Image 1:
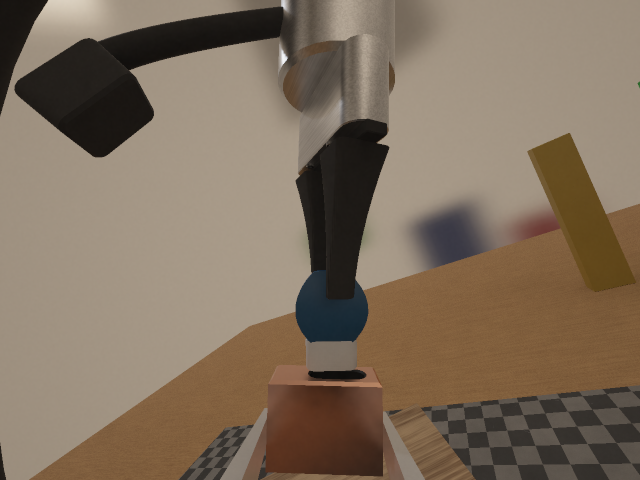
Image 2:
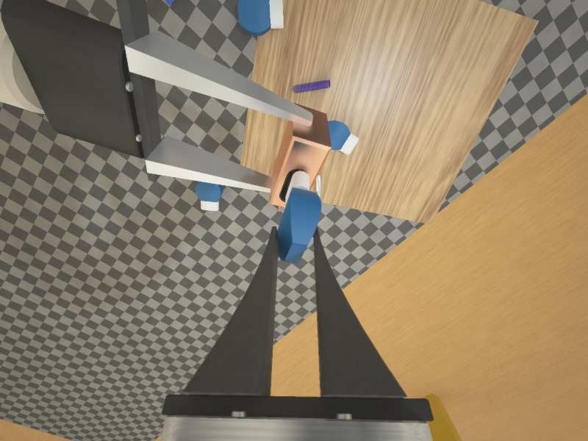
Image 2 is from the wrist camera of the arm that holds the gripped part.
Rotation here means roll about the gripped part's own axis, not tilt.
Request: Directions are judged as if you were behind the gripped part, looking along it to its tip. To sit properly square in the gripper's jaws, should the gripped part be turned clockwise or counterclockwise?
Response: Counterclockwise

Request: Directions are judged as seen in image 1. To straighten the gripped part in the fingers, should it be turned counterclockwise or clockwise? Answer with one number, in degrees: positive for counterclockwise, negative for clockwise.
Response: 19

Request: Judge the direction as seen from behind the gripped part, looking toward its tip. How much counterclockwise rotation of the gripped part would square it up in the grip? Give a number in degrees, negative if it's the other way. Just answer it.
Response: 19

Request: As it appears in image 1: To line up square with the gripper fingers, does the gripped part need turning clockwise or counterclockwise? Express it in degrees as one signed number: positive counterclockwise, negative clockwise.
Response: 19
